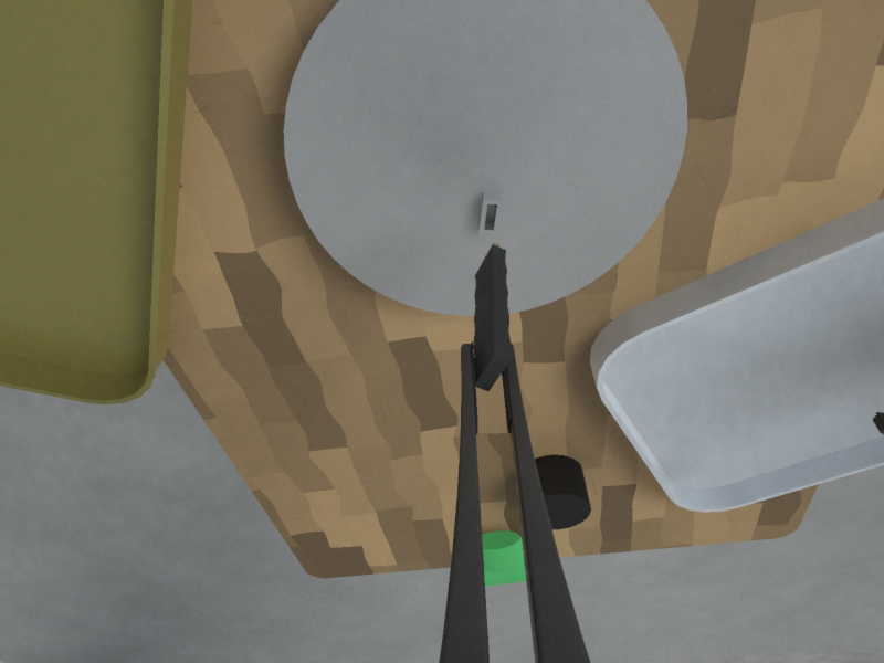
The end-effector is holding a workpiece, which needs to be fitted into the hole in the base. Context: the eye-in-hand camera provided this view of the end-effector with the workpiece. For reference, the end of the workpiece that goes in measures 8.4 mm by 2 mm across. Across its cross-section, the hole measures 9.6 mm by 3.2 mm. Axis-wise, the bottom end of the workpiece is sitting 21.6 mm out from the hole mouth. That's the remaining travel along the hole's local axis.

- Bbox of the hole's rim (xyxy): [484, 204, 497, 230]
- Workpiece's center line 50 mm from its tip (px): (491,365)
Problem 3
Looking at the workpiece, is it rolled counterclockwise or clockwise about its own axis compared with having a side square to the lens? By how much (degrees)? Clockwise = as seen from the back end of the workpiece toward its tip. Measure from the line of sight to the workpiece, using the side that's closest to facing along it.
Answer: Clockwise, 27°
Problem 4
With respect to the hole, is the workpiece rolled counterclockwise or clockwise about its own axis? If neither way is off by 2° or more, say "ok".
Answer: Clockwise
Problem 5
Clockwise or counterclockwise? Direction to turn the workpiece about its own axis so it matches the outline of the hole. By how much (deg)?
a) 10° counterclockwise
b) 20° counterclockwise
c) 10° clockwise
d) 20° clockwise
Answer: b
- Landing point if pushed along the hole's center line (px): (485,215)
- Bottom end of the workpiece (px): (490,253)
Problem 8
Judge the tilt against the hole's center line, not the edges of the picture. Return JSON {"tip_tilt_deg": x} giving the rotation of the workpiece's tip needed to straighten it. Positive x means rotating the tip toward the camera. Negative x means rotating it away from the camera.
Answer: {"tip_tilt_deg": 5}
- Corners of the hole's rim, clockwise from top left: (487,204), (497,204), (493,230), (484,229)
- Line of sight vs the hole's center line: 32°
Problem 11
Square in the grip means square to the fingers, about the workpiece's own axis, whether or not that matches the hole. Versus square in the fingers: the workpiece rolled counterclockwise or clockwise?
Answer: Clockwise
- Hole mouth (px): (490,217)
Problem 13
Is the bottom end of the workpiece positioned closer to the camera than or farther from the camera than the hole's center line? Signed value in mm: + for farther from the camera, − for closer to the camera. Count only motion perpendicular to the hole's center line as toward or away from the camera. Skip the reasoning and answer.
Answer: -1.0
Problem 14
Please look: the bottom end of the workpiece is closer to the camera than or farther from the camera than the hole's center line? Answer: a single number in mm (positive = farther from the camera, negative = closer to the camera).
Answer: -1.0
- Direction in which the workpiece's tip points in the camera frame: [0.06, -0.62, 0.78]
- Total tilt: 6°
